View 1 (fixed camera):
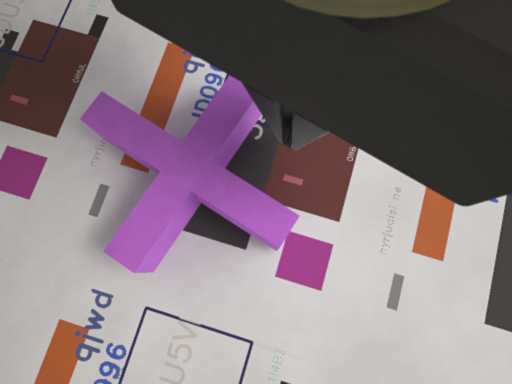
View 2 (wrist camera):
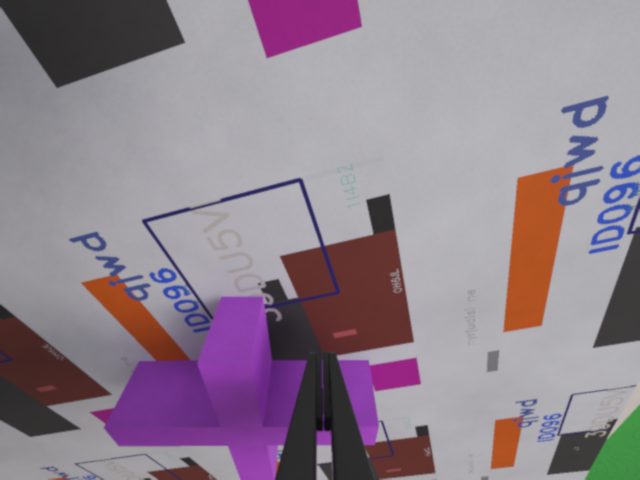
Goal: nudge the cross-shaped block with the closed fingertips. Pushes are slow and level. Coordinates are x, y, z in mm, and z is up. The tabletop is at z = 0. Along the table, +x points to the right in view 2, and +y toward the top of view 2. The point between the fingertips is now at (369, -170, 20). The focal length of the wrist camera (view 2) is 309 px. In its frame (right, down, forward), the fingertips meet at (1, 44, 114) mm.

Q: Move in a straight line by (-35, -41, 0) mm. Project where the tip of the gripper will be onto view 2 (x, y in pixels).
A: (244, 414)

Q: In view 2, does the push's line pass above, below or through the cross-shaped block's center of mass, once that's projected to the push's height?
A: Through it

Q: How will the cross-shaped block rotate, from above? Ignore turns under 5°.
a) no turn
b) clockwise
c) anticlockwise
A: a

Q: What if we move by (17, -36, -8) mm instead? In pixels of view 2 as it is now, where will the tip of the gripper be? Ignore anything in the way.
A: (359, 388)

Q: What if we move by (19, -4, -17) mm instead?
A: (365, 327)

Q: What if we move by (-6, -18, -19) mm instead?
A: (308, 344)

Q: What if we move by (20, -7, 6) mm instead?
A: (378, 385)

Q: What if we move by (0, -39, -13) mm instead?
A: (321, 383)

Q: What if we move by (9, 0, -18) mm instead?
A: (344, 319)
